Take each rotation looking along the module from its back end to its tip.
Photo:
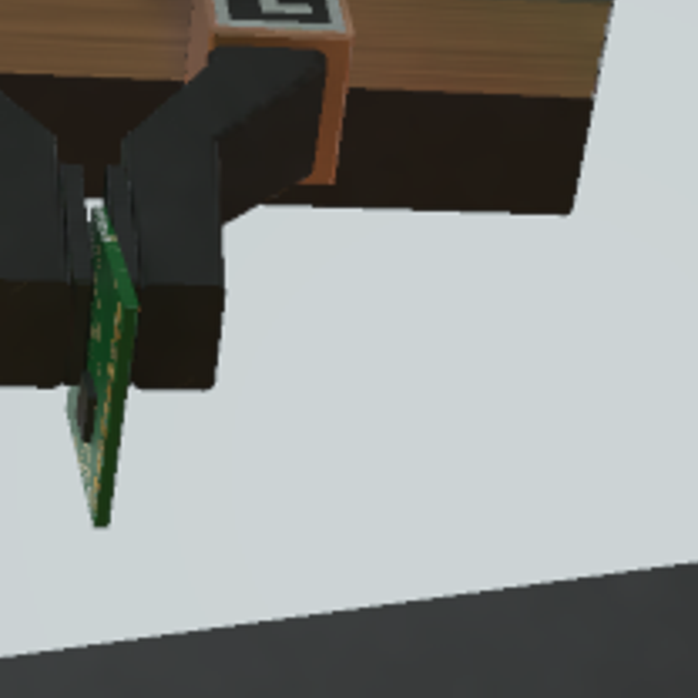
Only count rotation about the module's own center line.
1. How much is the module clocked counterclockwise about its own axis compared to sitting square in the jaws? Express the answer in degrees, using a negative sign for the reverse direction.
4
